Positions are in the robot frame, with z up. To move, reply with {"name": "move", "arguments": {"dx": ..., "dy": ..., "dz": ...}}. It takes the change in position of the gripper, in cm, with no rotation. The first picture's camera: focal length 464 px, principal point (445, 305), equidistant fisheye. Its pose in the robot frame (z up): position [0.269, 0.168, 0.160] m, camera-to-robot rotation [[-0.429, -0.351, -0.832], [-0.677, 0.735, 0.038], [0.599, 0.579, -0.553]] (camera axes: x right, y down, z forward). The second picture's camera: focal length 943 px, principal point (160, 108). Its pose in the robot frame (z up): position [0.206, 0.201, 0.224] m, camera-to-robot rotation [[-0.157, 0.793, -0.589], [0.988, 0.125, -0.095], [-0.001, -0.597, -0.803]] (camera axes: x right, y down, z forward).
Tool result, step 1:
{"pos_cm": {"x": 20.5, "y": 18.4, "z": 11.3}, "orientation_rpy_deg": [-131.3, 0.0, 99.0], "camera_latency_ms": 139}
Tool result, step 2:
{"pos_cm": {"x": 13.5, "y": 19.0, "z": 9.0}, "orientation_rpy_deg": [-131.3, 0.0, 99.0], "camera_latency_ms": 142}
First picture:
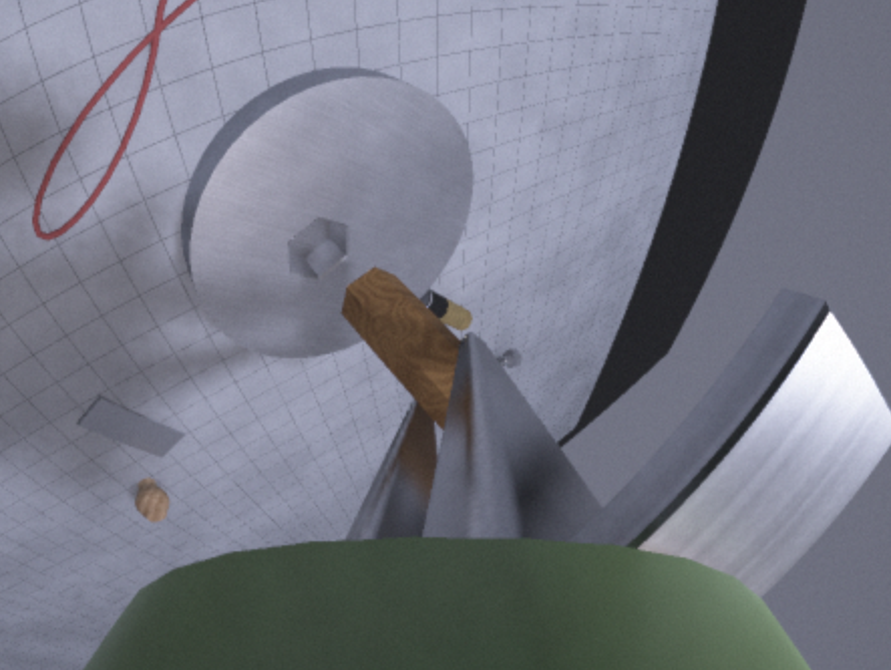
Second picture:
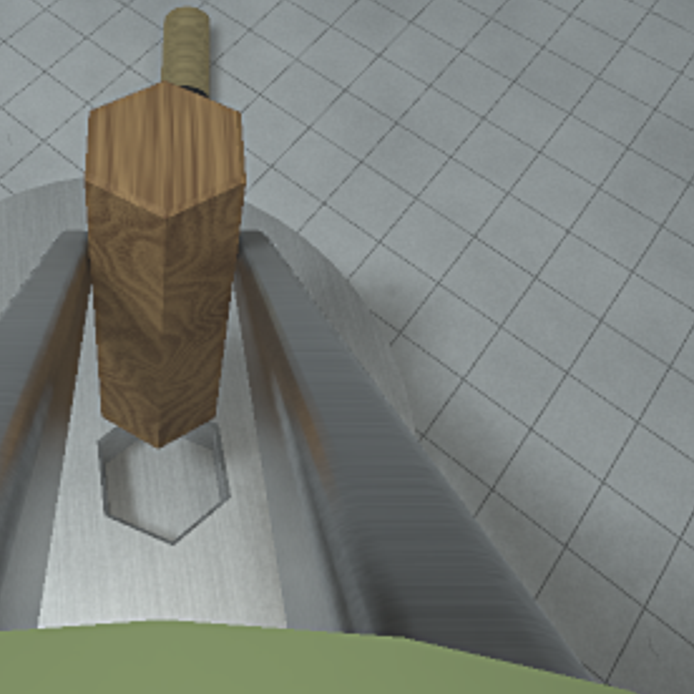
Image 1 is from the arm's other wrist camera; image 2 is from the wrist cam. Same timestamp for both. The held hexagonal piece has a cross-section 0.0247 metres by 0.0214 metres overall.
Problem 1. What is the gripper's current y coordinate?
19.0 cm

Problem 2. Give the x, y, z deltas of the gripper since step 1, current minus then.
{"x": -7.0, "y": 0.6, "z": -2.3}

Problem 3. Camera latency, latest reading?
142 ms
